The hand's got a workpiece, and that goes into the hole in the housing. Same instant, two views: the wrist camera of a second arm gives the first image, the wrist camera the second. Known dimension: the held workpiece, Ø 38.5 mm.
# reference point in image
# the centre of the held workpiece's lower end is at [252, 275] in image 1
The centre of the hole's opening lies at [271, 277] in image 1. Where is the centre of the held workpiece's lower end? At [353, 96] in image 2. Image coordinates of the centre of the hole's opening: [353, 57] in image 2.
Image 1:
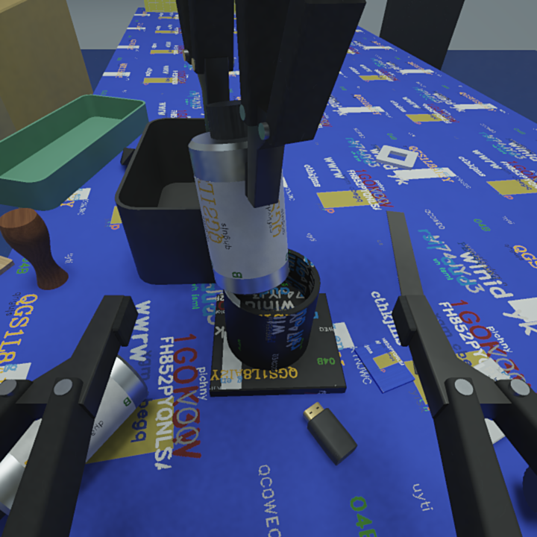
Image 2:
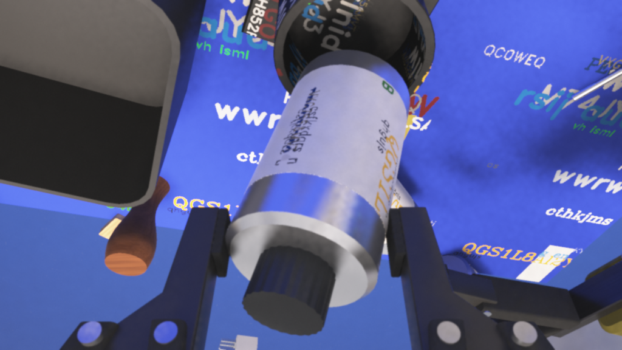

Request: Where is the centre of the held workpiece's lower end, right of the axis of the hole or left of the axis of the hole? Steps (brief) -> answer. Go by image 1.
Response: Leading end at [252, 275], hole at [271, 277]
Gap along the axis ≈ 6.0 mm
Pushed straight in, it lands at [252, 283]
Its miss has a component of 19.1 px left
Scale that way ≈ 1.85 px/mm
Offset = 19.1 / 1.85 = 10.3 mm
Answer: left

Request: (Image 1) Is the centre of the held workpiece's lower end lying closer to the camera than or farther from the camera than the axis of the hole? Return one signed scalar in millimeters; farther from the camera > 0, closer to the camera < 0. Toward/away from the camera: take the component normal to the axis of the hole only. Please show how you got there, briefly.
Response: Image 1: leading end at [252, 275], hole at [271, 277]
Image 2: leading end at [353, 96], hole at [353, 57]
Let g be the gap along the axis, d the offset away from image 1's camera, and s the offset to the right in image 1
s ≈ -10.3 mm
In image 1 it looks 0.3 mm out along the axis: 0.7 g + 0.71 d + 0.03 s = 0.3
In image 2 it looks 12.8 mm out along the axis: 0.53 g - 0.48 d - 0.7 s = 12.8
Solving: g = 6.0 mm, d = -5.0 mm
Answer: -5.0

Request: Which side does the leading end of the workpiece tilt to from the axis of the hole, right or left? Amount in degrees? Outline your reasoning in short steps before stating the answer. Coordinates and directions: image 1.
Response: Leading end at [252, 275]
50 mm back along its center line: [239, 181]
If it were straight, that would be at [253, 192]
The difference has a component of 14.7 px left
At about 2.31 px/mm, that's 14.7 / 2.31 = 6.4 mm
Its tail end leans asin(6.4 / 50) = 7° that way, so its leading end points right
Answer: 7° right

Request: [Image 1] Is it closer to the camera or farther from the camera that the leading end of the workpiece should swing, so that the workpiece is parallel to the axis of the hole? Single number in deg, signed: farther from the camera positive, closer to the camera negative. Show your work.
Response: If it were straight, the workpiece would be seen about 45° from end-on
It's seen about 58° from end-on
Its tail end leans 58 - 45 = 13° farther from the camera, so its leading end points closer to the camera
Answer: +13
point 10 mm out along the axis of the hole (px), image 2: [355, 74]
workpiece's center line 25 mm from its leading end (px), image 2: [337, 145]
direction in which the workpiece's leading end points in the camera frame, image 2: [0.25, -0.70, 0.66]
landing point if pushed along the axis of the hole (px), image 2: [352, 86]

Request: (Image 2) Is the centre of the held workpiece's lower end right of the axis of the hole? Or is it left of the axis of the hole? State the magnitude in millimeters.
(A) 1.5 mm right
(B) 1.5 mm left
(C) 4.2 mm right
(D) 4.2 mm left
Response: B

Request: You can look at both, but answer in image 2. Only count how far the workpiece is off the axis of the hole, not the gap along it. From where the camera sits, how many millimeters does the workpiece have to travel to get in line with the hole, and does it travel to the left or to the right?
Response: 1.5 mm, to the right
